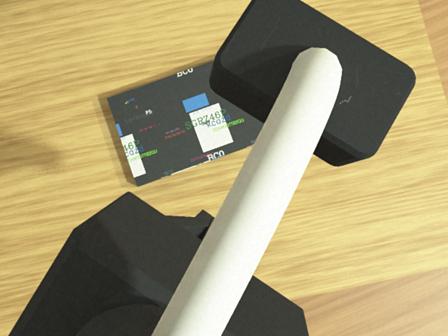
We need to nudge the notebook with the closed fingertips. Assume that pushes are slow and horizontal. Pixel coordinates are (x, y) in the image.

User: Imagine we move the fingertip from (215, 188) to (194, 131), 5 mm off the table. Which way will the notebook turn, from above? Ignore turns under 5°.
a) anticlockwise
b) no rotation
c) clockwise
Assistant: b
